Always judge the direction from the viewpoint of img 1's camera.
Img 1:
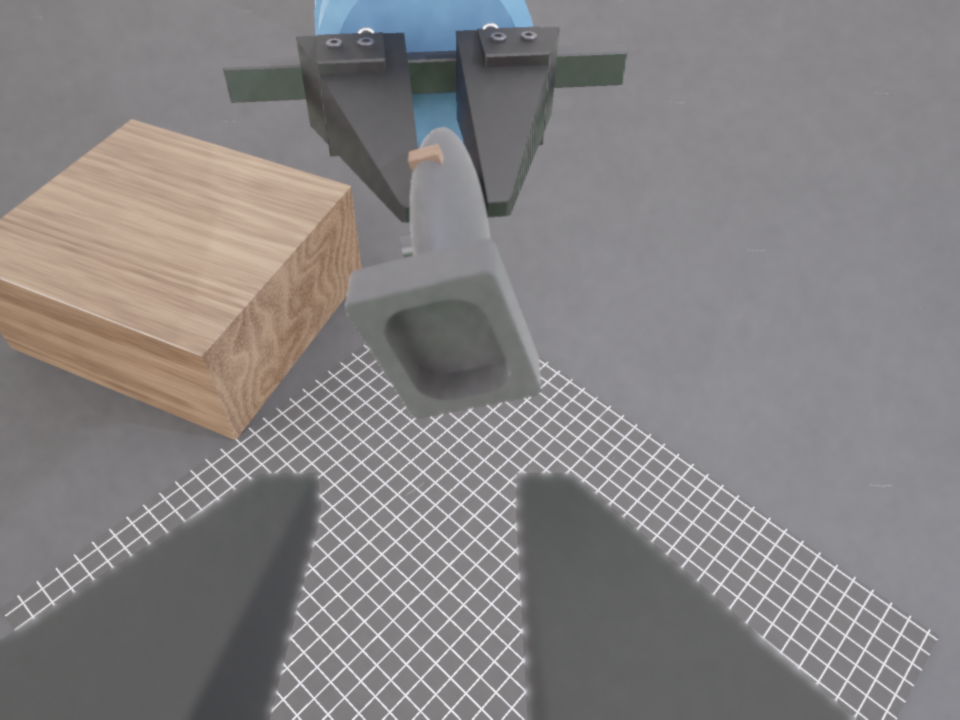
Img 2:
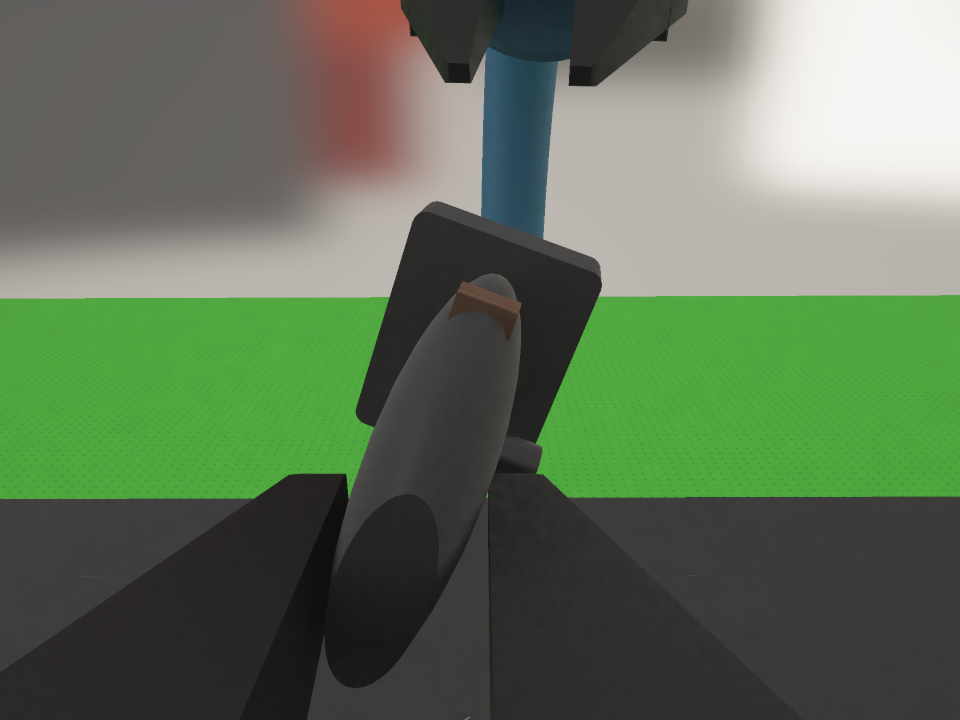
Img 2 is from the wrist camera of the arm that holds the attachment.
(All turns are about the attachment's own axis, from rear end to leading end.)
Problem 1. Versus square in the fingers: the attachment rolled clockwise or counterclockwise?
counterclockwise

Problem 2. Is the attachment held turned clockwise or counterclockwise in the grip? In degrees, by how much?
counterclockwise, 19 deg

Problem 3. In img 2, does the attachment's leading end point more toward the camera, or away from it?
away
